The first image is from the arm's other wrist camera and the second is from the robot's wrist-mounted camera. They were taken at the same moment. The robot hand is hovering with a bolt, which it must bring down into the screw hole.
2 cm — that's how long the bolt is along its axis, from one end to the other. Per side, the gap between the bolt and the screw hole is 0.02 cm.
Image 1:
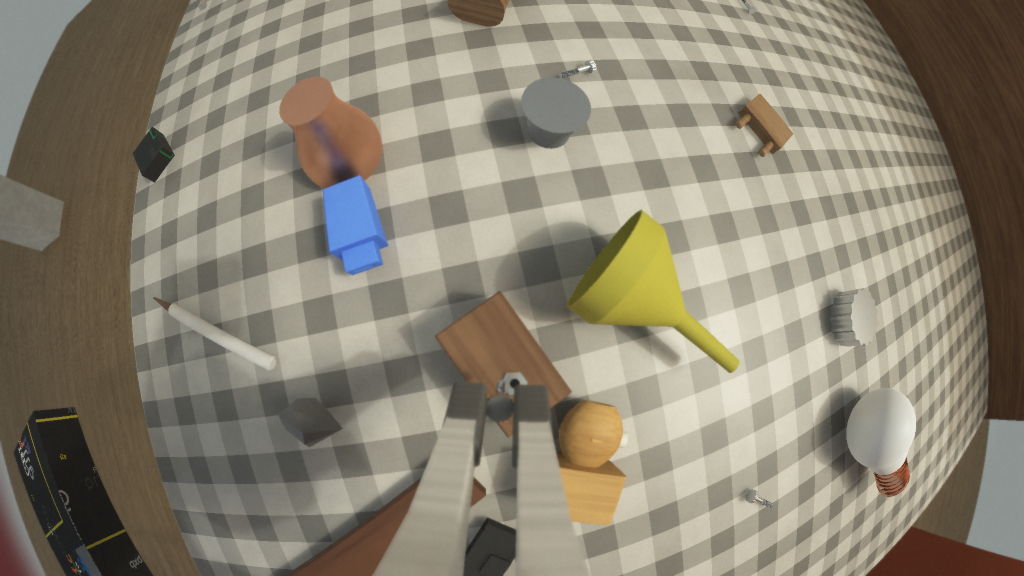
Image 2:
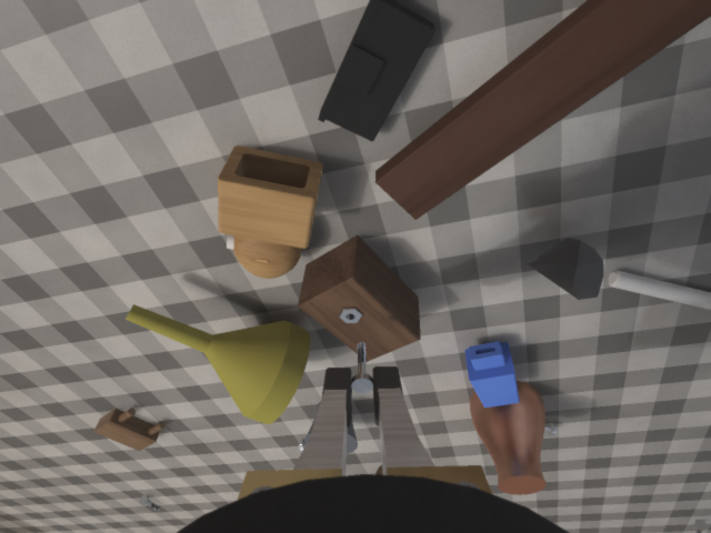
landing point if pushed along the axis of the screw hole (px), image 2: (363, 319)
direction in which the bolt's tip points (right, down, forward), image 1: [0.01, -0.05, 1.00]
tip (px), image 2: (361, 344)
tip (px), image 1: (502, 384)
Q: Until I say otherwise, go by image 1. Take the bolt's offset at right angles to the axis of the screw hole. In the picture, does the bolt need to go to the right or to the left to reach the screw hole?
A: It needs to go to the right.
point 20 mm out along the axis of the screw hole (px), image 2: (346, 361)
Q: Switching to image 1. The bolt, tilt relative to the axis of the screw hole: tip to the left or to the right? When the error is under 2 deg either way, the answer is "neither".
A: right
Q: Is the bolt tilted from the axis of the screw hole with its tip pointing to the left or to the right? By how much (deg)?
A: 4 deg right
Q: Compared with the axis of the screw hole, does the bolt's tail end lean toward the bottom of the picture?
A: yes
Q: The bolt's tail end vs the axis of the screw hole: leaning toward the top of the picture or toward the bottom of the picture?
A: down
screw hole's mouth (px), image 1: (514, 383)
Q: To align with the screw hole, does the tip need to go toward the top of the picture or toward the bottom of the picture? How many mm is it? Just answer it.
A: 1.2 mm down
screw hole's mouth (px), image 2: (350, 316)
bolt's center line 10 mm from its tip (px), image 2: (361, 364)
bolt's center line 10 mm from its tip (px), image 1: (500, 395)
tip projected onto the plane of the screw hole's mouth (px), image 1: (500, 380)
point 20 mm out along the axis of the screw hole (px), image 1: (520, 392)
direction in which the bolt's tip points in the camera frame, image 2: [-0.01, -0.53, 0.85]
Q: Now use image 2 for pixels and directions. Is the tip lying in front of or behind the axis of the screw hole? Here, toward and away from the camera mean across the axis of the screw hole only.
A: behind
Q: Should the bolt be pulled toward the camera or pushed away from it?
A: pulled
